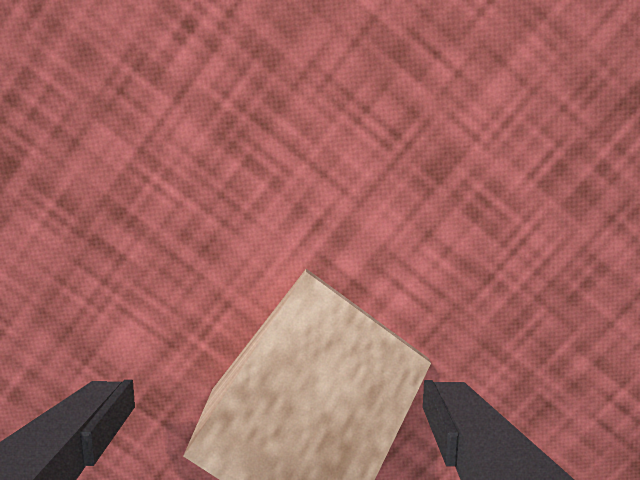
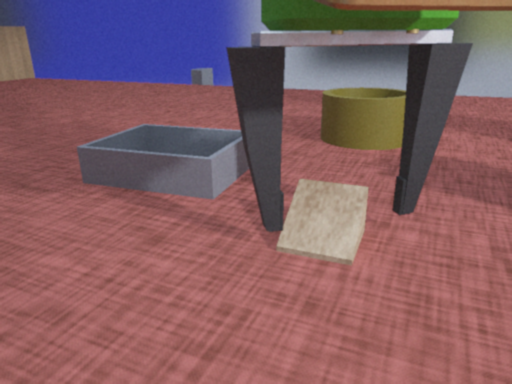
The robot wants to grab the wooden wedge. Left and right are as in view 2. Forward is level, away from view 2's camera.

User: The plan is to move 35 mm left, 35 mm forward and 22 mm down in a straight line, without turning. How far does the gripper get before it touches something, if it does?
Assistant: About 28 mm
